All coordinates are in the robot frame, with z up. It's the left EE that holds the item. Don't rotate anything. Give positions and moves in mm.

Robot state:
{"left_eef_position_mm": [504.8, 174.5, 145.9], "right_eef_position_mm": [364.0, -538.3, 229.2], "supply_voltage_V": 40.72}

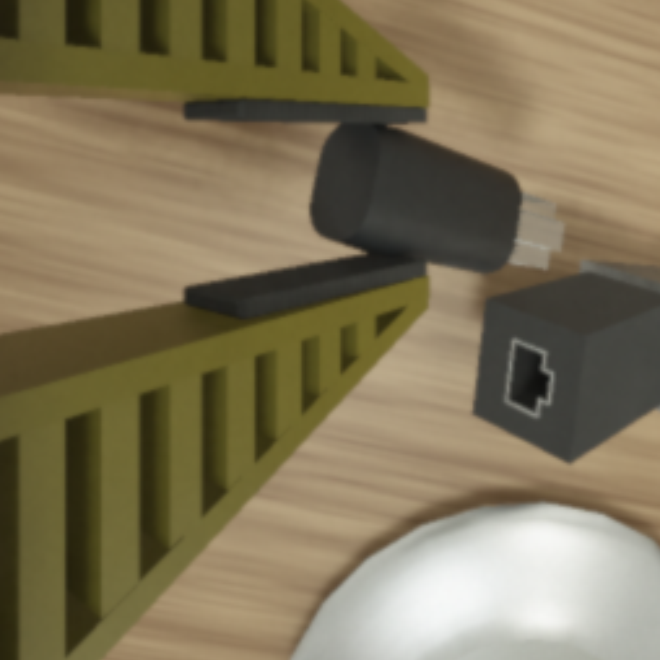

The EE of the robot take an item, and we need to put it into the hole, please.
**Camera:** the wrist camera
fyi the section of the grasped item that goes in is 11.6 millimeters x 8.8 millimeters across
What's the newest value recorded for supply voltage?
40.72 V

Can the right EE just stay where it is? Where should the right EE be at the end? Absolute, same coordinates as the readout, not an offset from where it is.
[364.0, -538.3, 229.2]
